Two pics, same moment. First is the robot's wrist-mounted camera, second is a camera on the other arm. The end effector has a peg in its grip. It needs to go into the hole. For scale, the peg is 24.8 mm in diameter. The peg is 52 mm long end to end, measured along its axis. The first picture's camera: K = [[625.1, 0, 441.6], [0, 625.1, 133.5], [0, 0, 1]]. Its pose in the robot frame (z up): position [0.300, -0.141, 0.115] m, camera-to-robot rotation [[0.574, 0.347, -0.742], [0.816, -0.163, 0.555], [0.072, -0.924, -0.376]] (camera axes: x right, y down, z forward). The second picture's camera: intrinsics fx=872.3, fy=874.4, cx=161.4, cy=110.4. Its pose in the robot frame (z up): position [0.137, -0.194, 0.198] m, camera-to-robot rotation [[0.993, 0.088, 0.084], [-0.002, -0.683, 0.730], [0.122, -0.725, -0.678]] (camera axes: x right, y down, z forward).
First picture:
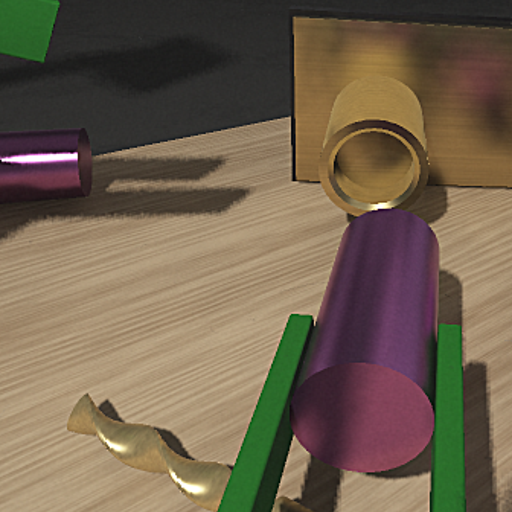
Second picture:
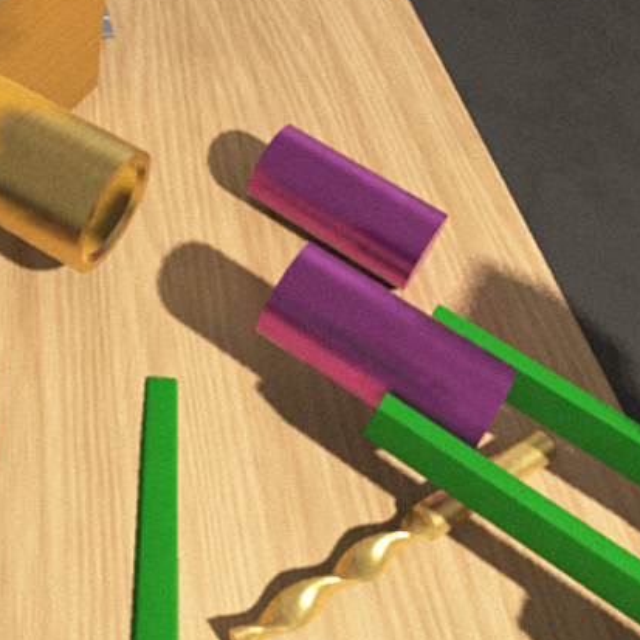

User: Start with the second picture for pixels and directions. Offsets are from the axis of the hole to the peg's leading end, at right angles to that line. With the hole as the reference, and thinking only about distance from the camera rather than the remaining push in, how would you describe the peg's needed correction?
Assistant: Closer to the camera
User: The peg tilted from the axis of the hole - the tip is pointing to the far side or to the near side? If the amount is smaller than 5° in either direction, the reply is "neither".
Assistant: neither
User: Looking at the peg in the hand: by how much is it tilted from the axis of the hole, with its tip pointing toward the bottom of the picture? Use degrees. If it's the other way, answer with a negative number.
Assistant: -4.0
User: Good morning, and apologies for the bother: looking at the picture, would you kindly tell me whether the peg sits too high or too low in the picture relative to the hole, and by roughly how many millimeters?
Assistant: Too high, by 3.9 mm
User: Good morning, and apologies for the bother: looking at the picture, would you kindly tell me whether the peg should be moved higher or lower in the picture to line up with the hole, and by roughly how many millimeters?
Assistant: Lower, by 3.9 mm
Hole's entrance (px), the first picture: [374, 170]
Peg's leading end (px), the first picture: [389, 252]
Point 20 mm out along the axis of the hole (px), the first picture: [372, 201]
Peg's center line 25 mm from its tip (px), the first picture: [378, 317]
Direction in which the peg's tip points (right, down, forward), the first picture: [0.01, -0.38, 0.93]
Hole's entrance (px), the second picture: [115, 212]
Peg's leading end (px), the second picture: [284, 287]
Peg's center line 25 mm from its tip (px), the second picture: [377, 346]
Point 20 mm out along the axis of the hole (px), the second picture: [183, 250]
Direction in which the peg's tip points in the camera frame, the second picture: [-0.80, -0.47, 0.36]
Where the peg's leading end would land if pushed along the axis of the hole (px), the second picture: [125, 200]
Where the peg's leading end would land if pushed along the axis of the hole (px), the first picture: [390, 172]
